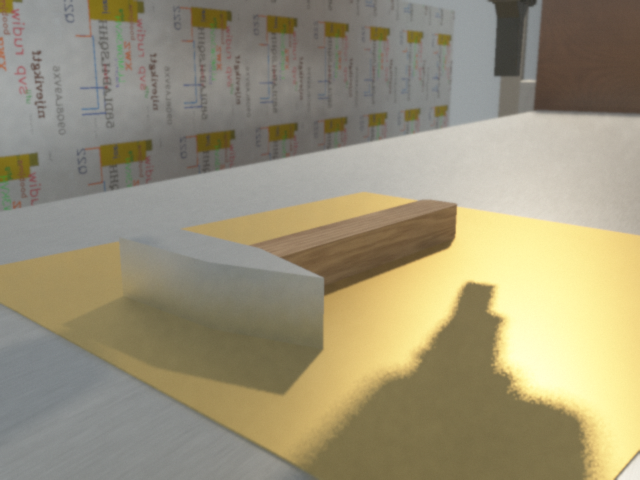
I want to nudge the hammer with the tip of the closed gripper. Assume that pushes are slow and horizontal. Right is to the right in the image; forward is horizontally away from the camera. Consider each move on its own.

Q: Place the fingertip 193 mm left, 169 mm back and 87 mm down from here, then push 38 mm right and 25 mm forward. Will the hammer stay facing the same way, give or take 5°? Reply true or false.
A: true

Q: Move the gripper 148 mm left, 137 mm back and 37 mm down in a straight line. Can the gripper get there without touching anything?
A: Yes

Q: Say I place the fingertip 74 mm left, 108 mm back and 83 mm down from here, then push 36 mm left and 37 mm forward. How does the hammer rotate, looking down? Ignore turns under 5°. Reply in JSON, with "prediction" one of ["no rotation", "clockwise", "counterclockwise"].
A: {"prediction": "counterclockwise"}
